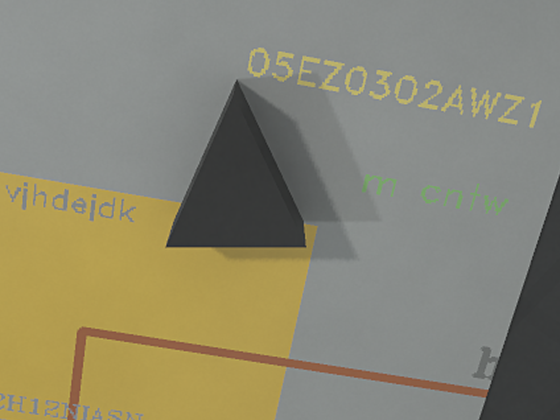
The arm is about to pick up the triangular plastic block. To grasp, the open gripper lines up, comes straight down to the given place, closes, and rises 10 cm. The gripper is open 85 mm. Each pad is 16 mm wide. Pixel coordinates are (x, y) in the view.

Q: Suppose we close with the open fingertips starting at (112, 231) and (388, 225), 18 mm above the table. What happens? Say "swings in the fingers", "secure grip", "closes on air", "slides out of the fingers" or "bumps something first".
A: secure grip
